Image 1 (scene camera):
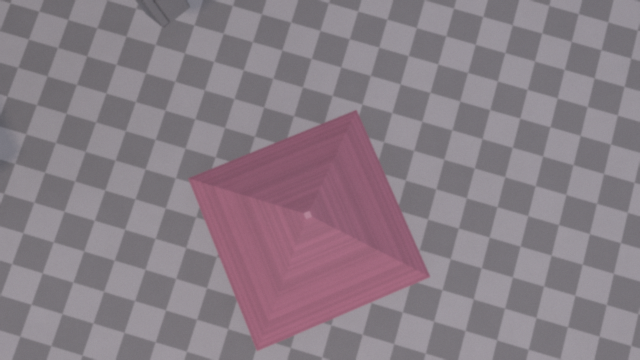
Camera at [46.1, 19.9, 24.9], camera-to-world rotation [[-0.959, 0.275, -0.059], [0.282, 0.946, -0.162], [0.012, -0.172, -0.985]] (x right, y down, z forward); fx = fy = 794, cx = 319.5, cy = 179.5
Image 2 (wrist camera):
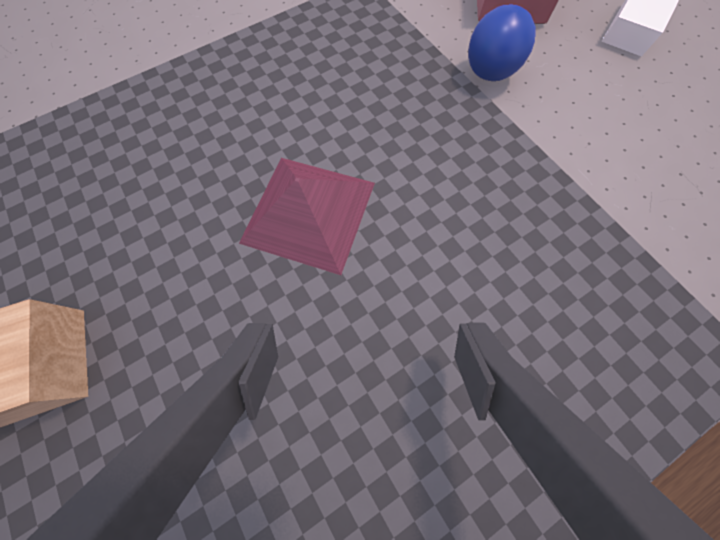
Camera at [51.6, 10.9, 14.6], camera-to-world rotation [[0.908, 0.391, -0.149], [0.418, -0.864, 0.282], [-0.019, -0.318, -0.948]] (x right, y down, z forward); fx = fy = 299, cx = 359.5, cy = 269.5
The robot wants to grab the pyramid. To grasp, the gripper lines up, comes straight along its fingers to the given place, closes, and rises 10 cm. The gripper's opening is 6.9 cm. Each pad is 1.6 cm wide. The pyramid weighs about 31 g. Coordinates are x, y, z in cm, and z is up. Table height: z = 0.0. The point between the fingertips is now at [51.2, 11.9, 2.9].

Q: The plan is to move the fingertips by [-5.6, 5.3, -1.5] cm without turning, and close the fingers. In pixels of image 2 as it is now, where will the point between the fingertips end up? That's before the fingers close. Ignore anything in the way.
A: [307, 199]

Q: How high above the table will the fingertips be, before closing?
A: 1.4 cm

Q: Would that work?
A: No.

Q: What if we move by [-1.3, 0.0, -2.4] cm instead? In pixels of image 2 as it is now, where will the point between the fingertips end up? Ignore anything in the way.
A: [341, 333]

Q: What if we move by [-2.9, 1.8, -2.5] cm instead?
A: [326, 285]

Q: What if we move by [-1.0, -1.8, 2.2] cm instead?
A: [311, 376]

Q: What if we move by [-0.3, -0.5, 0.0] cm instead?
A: [353, 348]

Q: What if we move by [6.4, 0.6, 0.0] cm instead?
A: [535, 399]
